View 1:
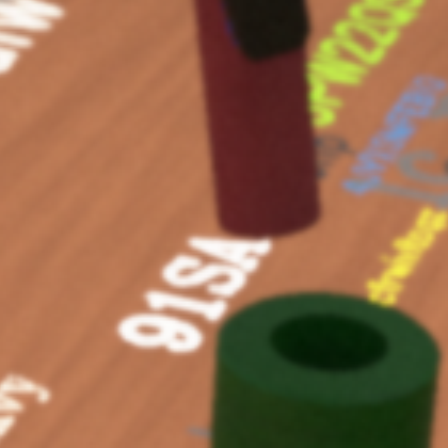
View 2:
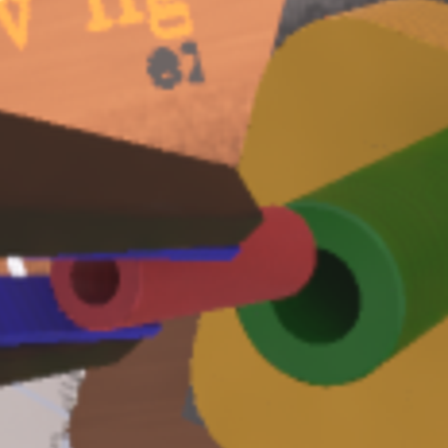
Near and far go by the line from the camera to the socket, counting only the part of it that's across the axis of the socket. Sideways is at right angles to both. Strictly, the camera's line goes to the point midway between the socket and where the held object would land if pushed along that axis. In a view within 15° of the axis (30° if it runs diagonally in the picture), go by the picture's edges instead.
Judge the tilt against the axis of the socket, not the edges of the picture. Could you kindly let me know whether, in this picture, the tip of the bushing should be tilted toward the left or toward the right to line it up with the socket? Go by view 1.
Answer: The tip should be tilted toward the left.
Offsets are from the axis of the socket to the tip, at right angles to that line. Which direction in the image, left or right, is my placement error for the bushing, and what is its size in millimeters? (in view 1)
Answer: Left, 5.0 mm
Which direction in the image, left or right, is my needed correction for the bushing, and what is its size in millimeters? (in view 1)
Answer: Right, 5.0 mm
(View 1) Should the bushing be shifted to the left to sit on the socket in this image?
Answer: No
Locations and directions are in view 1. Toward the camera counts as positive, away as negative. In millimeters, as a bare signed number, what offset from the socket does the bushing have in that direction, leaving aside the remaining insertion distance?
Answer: -3.0
